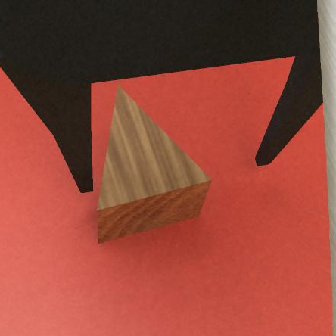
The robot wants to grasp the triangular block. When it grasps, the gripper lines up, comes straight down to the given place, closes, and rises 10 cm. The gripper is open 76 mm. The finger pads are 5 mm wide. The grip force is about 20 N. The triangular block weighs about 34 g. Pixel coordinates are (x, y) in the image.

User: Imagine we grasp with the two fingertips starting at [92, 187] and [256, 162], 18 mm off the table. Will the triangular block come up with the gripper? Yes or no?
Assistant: Yes
